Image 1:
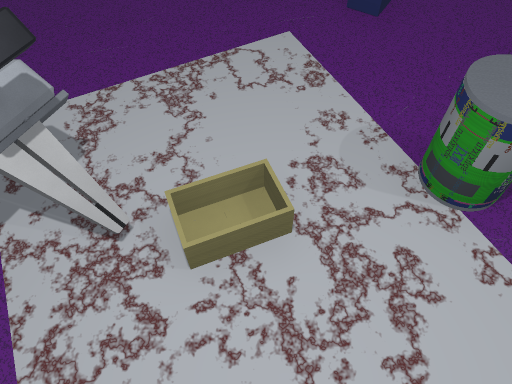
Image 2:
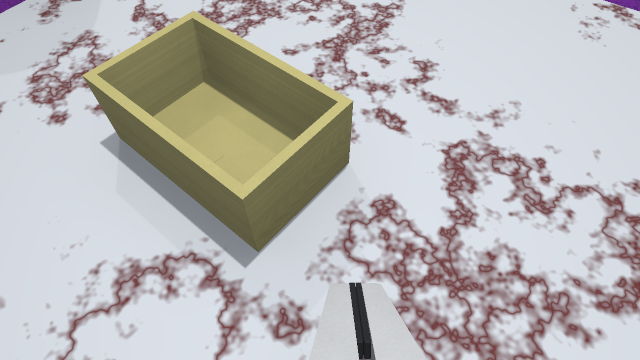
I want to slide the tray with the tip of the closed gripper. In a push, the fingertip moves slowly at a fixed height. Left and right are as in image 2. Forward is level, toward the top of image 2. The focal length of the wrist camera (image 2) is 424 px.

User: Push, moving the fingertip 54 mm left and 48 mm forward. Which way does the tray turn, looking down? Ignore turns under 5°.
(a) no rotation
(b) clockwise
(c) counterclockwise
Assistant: b

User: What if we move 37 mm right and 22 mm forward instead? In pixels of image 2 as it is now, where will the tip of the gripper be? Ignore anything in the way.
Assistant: [458, 229]
